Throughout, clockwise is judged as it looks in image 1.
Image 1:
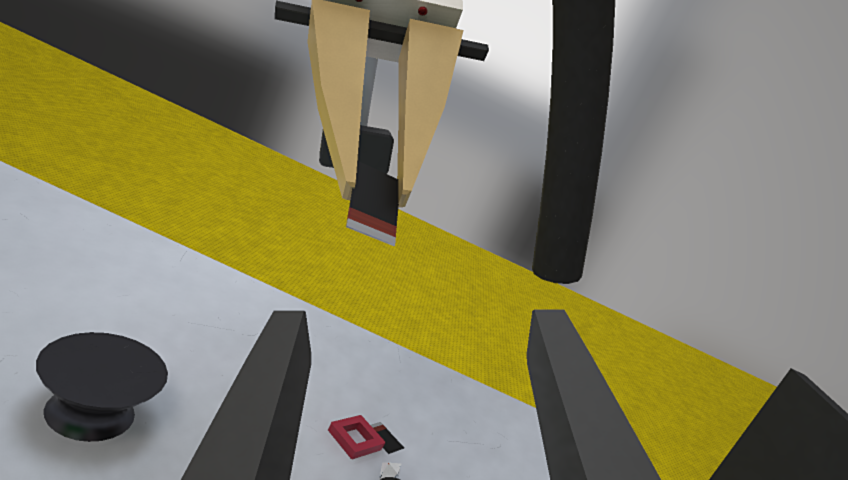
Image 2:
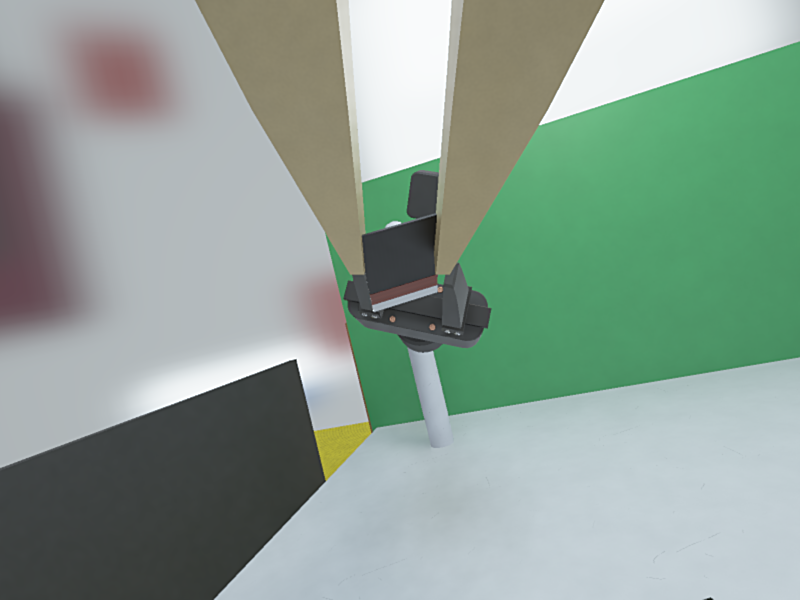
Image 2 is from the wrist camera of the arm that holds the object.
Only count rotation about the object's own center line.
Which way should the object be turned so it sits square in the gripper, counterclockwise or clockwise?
Counterclockwise
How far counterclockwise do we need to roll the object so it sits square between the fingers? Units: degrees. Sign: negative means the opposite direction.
18
